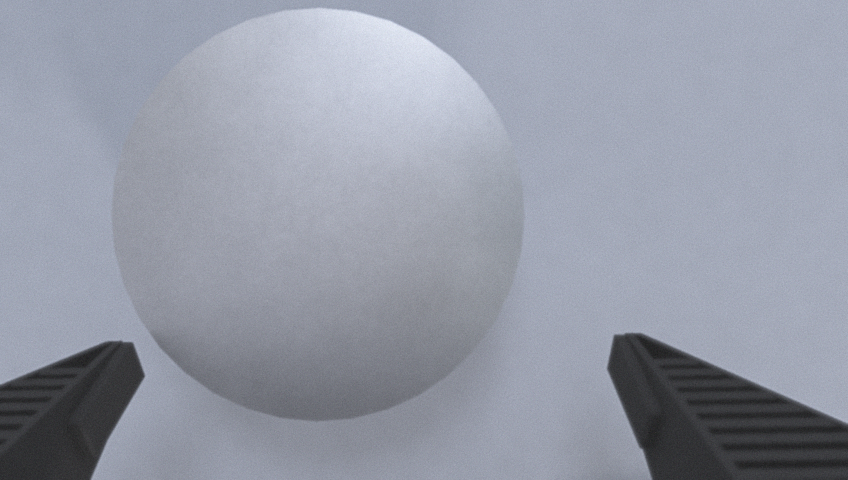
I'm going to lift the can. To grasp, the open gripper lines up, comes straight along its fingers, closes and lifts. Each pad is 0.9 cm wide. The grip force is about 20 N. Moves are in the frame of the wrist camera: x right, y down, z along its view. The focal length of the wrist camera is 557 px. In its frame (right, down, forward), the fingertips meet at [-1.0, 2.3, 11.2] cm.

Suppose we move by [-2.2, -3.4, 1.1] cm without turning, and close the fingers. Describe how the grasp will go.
A finger hits the can on the way in.

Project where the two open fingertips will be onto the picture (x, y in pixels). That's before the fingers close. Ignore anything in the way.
[68, 193] and [494, 187]

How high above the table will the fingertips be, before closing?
2.6 cm
